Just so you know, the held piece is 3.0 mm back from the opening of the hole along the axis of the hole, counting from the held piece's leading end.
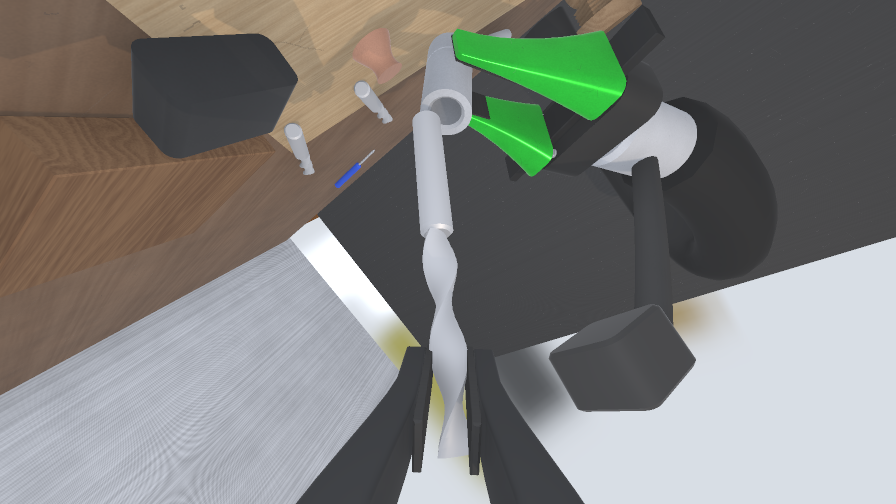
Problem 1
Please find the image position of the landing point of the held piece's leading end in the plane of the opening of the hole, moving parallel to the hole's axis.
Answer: x=426, y=115
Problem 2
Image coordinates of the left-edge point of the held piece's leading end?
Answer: x=415, y=119
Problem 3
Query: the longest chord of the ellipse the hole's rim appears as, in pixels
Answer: 31
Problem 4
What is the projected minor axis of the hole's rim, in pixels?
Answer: 27
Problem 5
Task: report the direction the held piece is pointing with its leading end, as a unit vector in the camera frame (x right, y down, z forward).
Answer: [-0.10, -0.91, 0.40]
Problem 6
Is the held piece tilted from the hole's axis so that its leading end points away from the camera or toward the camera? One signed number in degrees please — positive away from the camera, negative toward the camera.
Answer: -6
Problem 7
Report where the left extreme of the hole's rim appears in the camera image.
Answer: x=430, y=111
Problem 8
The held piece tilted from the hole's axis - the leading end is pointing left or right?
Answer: Left
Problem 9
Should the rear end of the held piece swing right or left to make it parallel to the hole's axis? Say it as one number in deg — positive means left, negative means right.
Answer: 9
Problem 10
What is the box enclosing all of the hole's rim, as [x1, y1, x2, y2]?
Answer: [430, 99, 461, 126]
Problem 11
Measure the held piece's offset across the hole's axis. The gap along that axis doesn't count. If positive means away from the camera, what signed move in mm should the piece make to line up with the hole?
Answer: -1.8 mm
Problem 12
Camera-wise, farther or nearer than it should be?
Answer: Farther
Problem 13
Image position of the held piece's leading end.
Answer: x=426, y=119
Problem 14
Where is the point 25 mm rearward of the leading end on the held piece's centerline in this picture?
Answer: x=431, y=169
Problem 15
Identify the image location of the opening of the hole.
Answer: x=446, y=113
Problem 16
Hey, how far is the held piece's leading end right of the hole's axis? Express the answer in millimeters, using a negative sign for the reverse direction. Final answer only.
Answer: -7.7
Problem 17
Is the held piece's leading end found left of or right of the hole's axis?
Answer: Left
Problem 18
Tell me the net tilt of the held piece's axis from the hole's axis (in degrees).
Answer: 11
